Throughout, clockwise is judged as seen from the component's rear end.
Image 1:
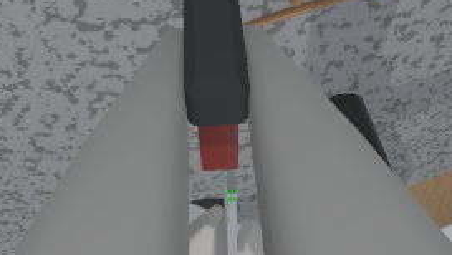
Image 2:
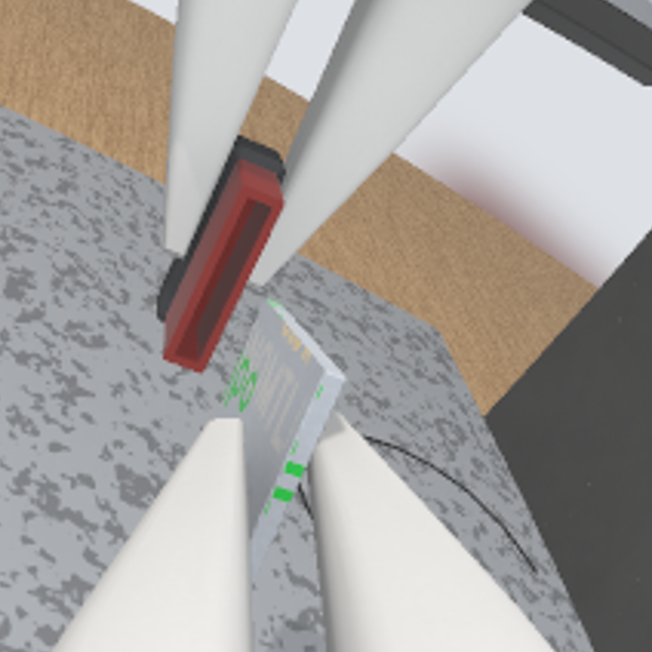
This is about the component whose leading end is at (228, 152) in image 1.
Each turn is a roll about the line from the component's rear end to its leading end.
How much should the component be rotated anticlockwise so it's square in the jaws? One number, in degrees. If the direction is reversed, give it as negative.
27
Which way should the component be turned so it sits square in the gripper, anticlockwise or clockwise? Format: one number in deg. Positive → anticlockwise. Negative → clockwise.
27
